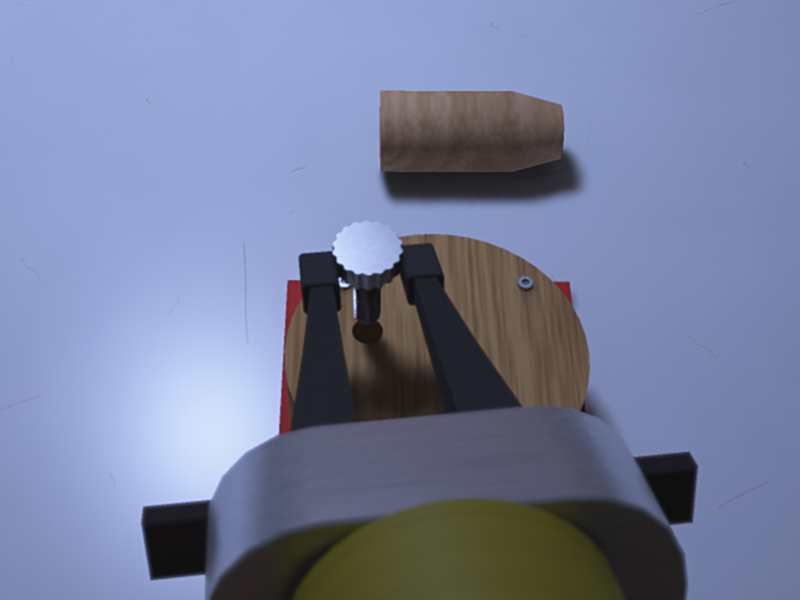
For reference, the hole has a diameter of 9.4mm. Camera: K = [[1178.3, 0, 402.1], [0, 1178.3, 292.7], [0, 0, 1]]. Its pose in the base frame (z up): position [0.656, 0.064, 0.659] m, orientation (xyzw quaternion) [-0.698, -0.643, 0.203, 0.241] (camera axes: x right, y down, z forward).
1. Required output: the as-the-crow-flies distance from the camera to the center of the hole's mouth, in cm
35.4 cm
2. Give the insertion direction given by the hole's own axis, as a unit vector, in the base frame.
[0.00, 0.00, -1.00]
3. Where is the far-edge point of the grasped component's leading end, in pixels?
[367, 303]
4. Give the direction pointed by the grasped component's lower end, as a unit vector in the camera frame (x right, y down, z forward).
[-0.02, 0.60, 0.80]
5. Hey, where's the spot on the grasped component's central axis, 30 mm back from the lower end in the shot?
[367, 249]
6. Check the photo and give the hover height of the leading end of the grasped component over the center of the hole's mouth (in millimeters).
9.0 mm
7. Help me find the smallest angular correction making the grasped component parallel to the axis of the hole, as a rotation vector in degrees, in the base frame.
[0, 0, 0]
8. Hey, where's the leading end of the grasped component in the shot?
[367, 313]
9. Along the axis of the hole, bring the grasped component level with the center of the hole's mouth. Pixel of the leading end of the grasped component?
[367, 331]
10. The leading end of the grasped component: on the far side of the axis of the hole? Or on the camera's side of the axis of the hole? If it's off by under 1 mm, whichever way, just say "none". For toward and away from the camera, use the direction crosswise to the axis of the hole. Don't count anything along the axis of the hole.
none
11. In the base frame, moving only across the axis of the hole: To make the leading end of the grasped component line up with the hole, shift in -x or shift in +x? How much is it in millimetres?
-x, 0.1 mm
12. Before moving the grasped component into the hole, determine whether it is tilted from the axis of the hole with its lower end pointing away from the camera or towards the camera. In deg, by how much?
0°
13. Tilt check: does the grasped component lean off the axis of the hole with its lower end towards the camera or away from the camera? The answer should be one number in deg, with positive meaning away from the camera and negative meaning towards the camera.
0
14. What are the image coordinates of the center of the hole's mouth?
[367, 331]
